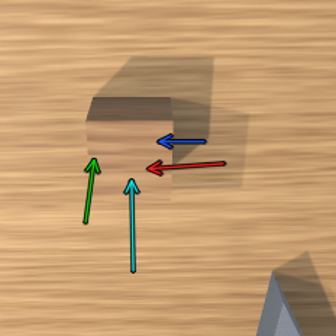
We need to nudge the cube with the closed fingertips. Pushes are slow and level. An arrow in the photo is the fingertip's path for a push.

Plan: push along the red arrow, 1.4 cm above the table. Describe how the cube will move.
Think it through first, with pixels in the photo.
The push goes from (223, 163) to (148, 168).
In the photo, it goes mostly left.
The center of mass is at (131, 147).
The push's line passes below the center of mass.
Pushing left, below the center of mass, turns it clockwise.
Answer: It slides, and turns clockwise by about 30° (seen from above).
